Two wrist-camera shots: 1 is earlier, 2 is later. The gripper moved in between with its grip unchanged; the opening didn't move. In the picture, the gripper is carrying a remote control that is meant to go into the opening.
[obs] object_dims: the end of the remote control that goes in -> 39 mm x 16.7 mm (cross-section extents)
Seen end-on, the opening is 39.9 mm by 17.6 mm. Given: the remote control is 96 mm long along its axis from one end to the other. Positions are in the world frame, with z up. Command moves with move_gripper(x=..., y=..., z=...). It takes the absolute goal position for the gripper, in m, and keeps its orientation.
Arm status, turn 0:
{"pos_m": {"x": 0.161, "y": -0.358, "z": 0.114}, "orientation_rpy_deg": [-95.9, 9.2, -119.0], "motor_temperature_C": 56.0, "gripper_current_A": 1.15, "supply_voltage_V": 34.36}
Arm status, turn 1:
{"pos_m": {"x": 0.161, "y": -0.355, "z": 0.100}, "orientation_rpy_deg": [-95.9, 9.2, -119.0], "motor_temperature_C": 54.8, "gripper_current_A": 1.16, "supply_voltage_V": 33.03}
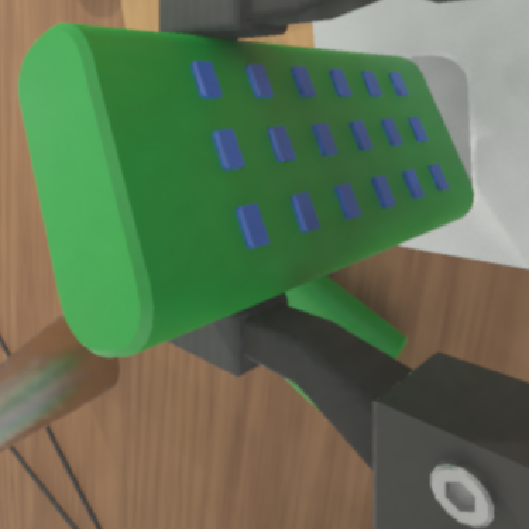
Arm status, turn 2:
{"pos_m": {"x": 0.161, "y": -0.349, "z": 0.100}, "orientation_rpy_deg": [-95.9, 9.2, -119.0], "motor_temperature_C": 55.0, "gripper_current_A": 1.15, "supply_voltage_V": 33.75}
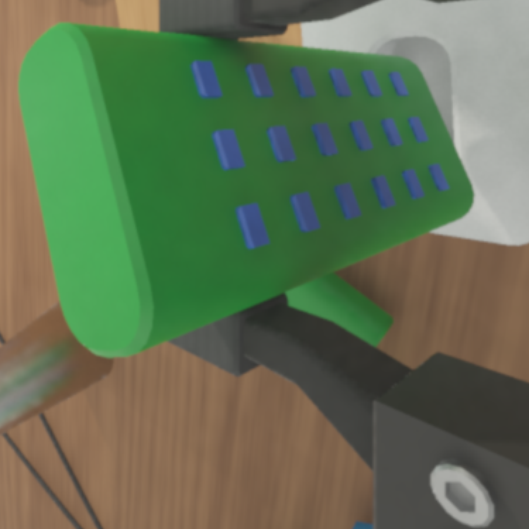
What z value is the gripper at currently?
0.100 m
